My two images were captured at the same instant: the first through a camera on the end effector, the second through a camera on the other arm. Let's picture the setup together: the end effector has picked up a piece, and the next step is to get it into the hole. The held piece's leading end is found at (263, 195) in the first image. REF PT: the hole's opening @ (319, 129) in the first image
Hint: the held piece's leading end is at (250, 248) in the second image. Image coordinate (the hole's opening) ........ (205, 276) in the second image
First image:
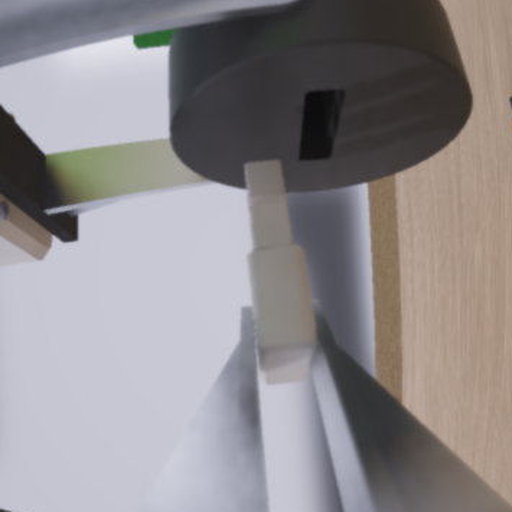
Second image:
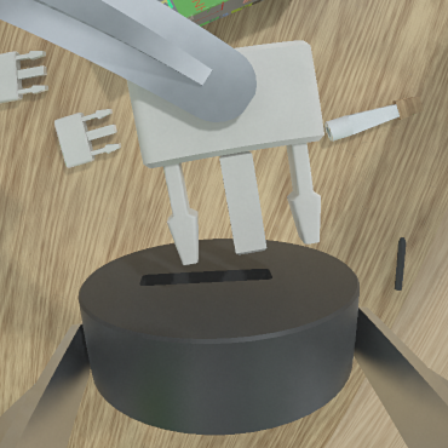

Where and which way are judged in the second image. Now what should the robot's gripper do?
Swing the piece's tail end 8° to the right, pivoting on its leading end. Move the piece 9.2 mm to the left and 11.9 mm further from the camera. Then guide it straight in.
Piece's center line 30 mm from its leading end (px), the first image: (281, 335)
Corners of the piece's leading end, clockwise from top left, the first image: (244, 163), (280, 159), (278, 221), (249, 224)
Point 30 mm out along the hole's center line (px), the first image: (340, 274)
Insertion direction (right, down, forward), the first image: [-0.10, -0.97, 0.23]
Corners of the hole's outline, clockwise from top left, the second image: (142, 274), (268, 268), (273, 279), (138, 286)
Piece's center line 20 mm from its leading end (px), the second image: (232, 143)
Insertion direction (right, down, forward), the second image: [0.04, 0.93, 0.37]
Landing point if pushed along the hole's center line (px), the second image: (250, 296)
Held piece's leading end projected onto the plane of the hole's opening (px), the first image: (259, 153)

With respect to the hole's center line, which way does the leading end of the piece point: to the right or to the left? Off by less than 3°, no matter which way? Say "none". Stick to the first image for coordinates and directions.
none

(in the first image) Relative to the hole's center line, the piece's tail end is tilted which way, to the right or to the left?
Right
